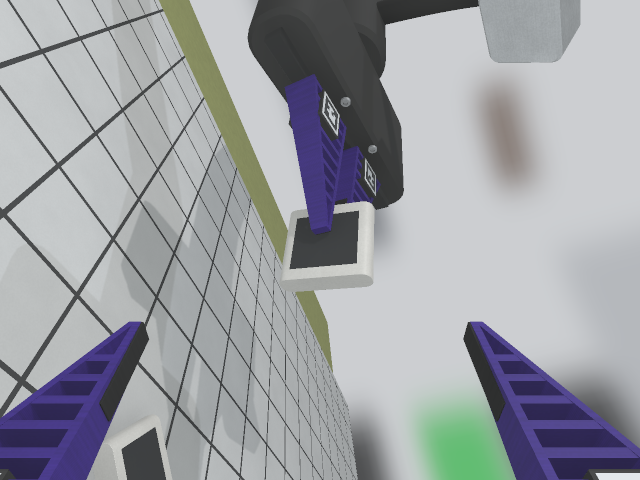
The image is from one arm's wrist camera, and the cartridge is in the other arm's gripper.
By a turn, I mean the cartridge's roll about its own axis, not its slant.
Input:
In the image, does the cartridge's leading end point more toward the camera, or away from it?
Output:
Toward
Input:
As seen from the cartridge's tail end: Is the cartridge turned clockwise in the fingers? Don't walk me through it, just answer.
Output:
No
